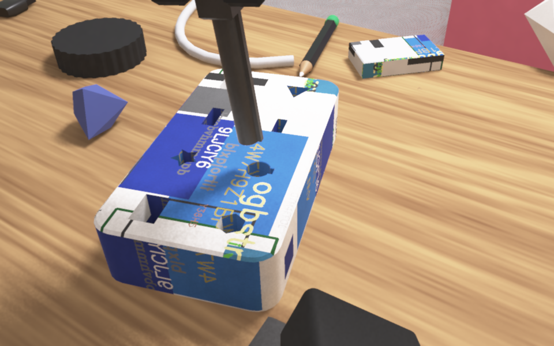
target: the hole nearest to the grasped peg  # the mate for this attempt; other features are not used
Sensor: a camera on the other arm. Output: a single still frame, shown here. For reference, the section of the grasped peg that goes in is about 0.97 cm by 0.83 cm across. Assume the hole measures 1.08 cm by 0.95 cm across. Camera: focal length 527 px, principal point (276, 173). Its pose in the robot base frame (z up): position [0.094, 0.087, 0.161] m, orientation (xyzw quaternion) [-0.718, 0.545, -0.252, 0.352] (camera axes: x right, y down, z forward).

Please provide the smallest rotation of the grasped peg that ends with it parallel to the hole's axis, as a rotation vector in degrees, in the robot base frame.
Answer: [6, 3, 0]
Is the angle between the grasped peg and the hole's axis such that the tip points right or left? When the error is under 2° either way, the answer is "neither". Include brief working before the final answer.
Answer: Tip at (249, 139)
50 mm back along its center line: (223, 11)
If it were straight, that would be at (240, 8)
The difference has a component of 17.0 px left
At about 3.19 px/mm, that's 17.0 / 3.19 = 5.3 mm
Its top leans asin(5.3 / 50) = 6° that way, so its tip points right
So: right
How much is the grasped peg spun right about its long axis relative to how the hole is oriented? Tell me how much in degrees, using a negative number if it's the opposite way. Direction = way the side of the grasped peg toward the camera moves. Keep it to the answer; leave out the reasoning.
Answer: -4
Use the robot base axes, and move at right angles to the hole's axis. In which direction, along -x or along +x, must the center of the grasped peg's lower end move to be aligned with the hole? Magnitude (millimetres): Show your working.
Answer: Move right ≈ 2.7 mm, along [0.35, -0.94, 0.00]
Move farther from the camera ≈ -1.5 mm, along [0.94, 0.35, 0.00]
x: 2.7 × 0.35 + -1.5 × 0.94 = -0.5 mm
So: 0.5 mm -x
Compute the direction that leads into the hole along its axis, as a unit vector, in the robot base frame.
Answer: [0.00, 0.00, -1.00]
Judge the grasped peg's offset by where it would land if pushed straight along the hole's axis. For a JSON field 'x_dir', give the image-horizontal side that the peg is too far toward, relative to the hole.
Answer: left
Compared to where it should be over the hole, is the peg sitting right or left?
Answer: left
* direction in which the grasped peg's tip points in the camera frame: [0.13, 0.76, 0.63]
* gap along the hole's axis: 13.2 mm
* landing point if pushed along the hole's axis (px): (250, 166)
